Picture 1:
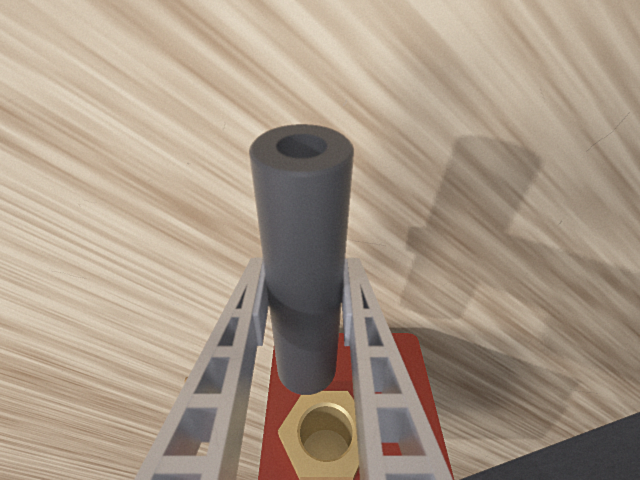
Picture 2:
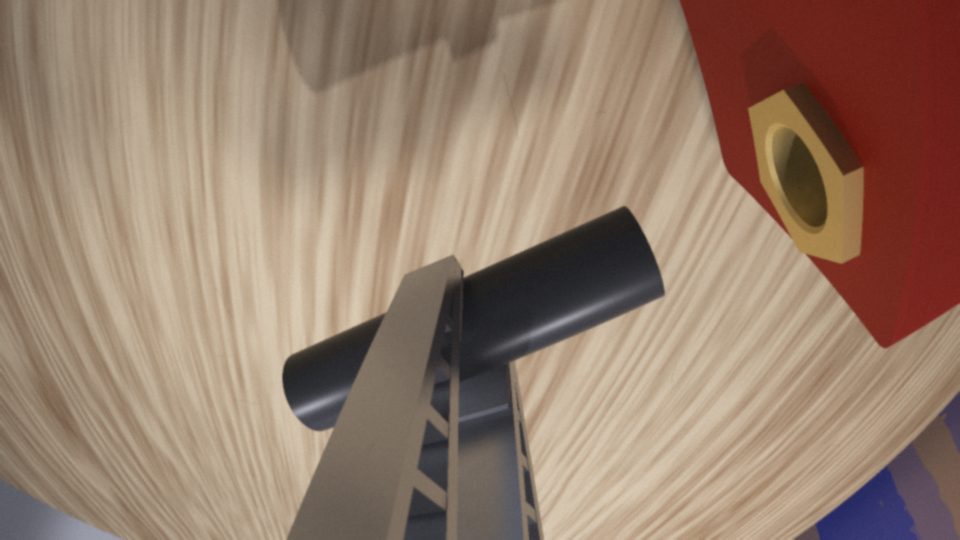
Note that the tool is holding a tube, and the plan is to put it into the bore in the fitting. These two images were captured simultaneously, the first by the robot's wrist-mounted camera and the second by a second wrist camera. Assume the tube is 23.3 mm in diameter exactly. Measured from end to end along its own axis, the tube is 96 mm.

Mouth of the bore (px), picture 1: (326,430)
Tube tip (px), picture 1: (306,366)
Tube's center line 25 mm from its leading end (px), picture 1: (306,330)
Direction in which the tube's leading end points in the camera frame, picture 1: [-0.01, 0.74, 0.67]
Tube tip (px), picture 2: (643,251)
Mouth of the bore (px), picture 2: (794,179)
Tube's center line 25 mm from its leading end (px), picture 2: (546,294)
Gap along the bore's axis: 38.3 mm
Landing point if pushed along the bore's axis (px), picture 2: (781,193)
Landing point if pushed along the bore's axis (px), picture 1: (308,414)
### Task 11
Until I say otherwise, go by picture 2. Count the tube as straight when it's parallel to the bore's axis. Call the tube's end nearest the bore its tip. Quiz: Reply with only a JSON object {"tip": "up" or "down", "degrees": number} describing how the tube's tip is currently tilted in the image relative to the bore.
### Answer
{"tip": "up", "degrees": 2}
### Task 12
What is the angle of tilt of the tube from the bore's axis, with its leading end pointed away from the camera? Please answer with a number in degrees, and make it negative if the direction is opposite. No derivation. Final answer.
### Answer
+4
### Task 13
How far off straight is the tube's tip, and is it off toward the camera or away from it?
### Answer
4°, away from the camera
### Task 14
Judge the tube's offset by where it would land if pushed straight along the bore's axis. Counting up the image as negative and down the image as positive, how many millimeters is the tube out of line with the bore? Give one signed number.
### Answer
+1.9 mm
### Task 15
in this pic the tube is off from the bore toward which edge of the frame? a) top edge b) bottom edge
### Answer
b
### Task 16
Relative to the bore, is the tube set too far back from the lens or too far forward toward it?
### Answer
Too far back from the lens, 10.5 mm.
